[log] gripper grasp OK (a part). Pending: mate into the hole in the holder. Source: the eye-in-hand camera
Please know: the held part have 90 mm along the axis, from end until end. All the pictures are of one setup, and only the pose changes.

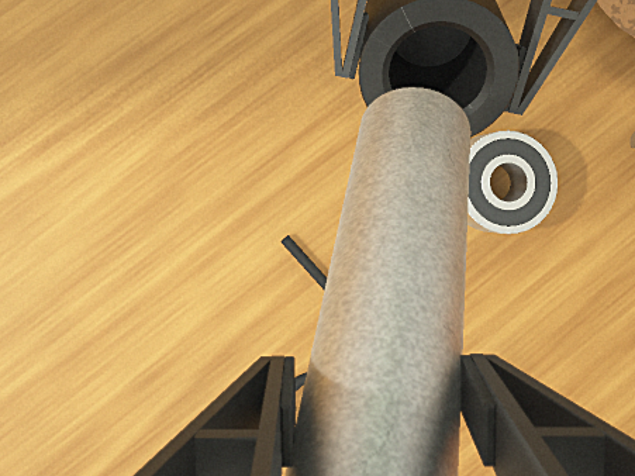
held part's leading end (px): (414, 132)
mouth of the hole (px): (437, 75)
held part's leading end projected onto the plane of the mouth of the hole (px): (410, 76)
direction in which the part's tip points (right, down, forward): [0.21, -0.65, 0.73]

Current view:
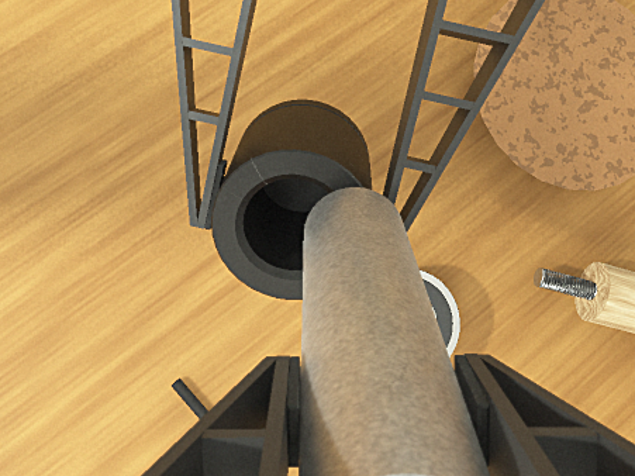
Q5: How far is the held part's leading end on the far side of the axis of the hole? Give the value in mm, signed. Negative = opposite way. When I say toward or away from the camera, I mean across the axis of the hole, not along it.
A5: -1.1
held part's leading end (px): (353, 235)
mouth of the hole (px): (292, 228)
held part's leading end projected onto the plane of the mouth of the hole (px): (353, 228)
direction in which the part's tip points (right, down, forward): [0.04, -0.28, 0.96]

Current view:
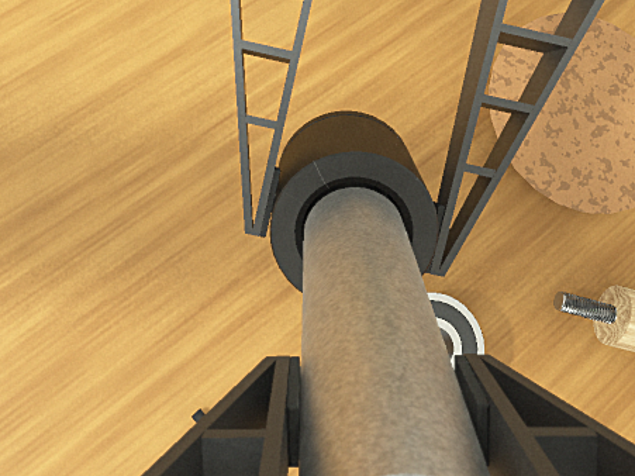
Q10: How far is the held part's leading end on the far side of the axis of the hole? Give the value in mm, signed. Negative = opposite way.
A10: 0.0
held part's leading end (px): (353, 235)
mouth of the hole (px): (353, 233)
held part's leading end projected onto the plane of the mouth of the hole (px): (353, 233)
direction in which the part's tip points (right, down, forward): [0.04, -0.28, 0.96]

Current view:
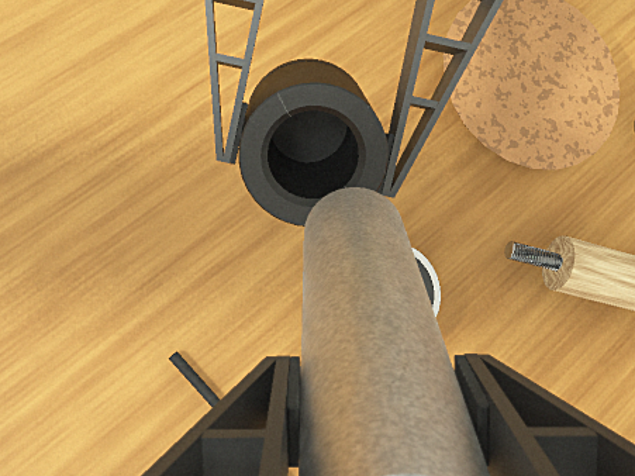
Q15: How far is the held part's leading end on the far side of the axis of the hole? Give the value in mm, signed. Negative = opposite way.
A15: +11.9
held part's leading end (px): (353, 235)
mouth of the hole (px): (313, 157)
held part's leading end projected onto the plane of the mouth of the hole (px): (344, 198)
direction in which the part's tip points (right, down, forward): [0.04, -0.28, 0.96]

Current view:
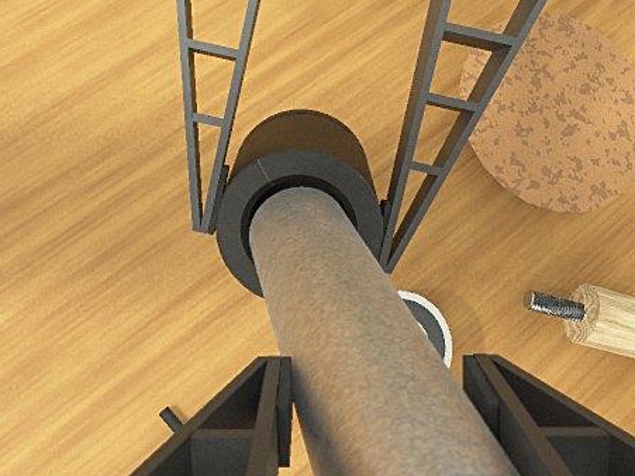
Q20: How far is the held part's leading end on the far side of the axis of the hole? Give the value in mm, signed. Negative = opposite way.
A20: -0.1
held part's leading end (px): (299, 234)
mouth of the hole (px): (298, 230)
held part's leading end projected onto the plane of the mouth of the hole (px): (299, 230)
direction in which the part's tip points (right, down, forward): [-0.14, -0.28, 0.95]

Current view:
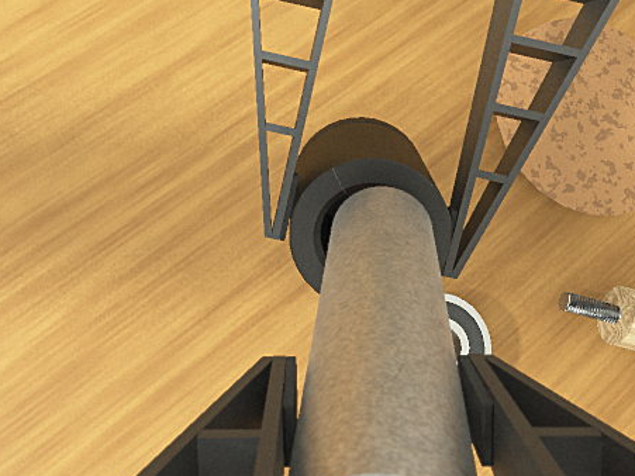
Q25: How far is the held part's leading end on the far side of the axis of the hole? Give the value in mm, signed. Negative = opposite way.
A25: -2.7
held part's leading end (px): (381, 234)
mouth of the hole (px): (370, 237)
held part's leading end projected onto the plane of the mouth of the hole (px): (378, 223)
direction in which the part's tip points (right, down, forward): [0.13, -0.28, 0.95]

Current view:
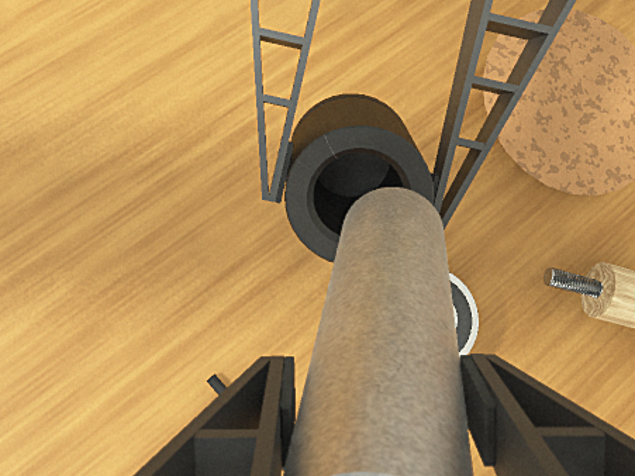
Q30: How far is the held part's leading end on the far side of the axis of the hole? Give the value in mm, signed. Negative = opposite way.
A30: +1.7
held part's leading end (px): (392, 235)
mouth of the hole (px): (359, 198)
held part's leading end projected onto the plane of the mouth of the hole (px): (382, 199)
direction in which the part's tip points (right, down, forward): [0.17, -0.28, 0.95]
